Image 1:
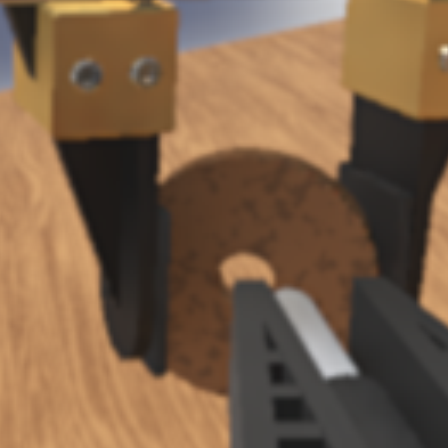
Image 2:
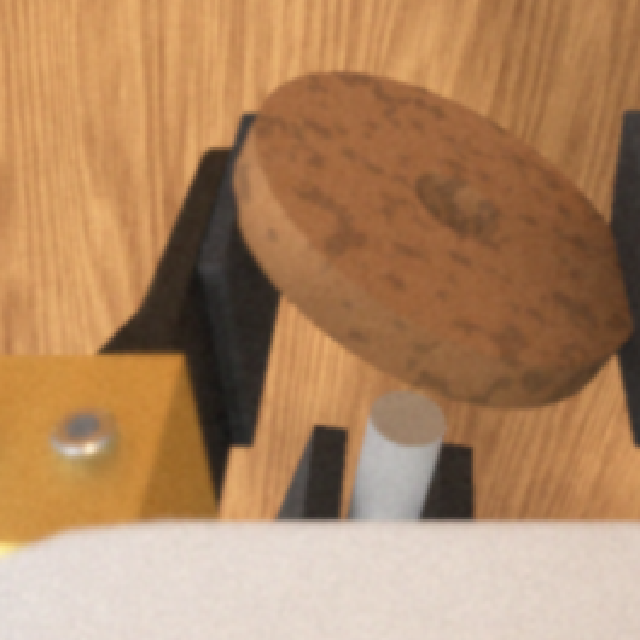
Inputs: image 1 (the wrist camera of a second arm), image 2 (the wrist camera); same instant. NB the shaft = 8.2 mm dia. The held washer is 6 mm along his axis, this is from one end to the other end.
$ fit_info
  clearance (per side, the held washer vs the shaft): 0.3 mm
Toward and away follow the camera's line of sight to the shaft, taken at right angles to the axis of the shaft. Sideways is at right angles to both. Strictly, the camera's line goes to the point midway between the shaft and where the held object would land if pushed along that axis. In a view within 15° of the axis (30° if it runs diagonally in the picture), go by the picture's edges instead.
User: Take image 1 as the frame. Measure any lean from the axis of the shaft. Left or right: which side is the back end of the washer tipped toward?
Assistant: Right
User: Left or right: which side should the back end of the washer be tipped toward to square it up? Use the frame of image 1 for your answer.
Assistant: Left
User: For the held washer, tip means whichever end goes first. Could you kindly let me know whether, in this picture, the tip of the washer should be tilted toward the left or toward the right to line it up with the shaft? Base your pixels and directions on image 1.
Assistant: The tip should be tilted toward the right.
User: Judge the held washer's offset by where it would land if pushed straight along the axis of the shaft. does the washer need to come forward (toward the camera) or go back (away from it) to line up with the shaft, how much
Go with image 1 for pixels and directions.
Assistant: forward, 0.9 mm
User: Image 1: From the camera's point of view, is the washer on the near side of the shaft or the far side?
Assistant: The far side.
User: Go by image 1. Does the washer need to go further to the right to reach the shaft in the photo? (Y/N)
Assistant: Y
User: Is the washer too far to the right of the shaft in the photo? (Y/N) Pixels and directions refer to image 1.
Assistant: N
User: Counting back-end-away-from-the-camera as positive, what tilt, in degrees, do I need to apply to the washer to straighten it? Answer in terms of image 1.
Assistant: -8.3 degrees
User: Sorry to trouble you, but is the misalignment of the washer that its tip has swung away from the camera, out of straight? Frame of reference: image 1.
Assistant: No
